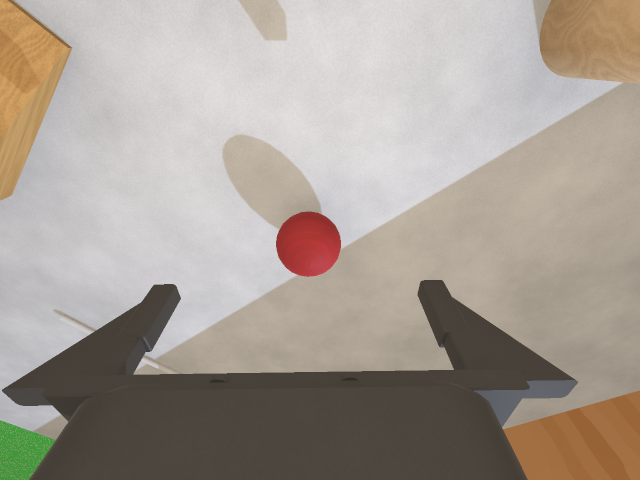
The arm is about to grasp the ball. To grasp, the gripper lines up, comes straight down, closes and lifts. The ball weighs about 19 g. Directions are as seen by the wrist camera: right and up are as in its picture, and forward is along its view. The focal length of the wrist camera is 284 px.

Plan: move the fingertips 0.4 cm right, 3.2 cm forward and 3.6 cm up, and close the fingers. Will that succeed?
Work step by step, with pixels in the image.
Open fingertips: [215, 216] and [406, 213]
Their height above the table: 2.2 cm
Way in: clear.
The fingers overlap it by 0.5 cm from their tips.
They only catch its edge, so the first finger pushes it aside.
Answer: No.

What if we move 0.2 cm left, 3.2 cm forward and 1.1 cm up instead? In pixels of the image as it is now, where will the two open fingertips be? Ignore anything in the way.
[203, 261] and [394, 258]

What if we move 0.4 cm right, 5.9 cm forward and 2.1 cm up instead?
[229, 243] and [393, 240]

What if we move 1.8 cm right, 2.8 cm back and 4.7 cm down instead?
[190, 441] and [498, 437]

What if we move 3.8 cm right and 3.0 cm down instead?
[264, 358] and [504, 354]

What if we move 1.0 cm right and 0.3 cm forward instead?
[205, 290] and [438, 286]

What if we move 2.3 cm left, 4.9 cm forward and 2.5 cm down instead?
[181, 317] and [353, 314]

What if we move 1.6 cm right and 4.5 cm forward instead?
[243, 277] and [419, 275]

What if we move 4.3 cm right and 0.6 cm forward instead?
[279, 289] and [507, 285]
